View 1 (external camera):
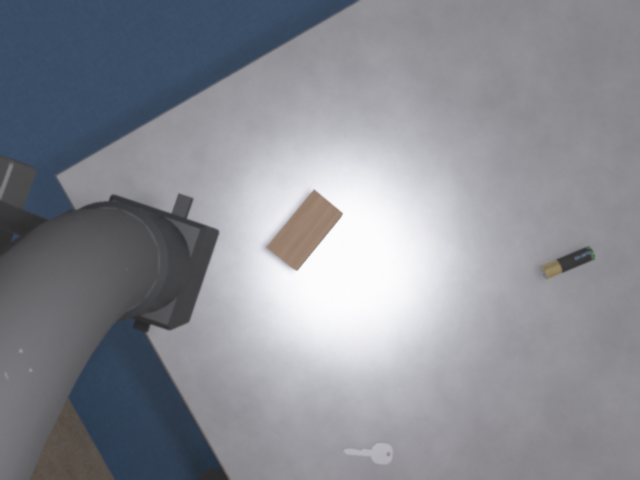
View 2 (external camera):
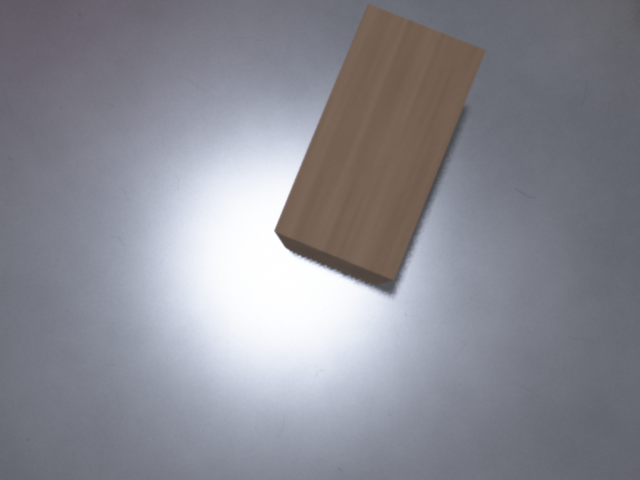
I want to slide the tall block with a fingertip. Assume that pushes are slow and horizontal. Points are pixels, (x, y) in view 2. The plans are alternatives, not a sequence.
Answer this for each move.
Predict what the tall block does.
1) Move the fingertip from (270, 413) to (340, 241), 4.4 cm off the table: It slides along with almost no turn.
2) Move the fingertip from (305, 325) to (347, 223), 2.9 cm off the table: It slides along with almost no turn.
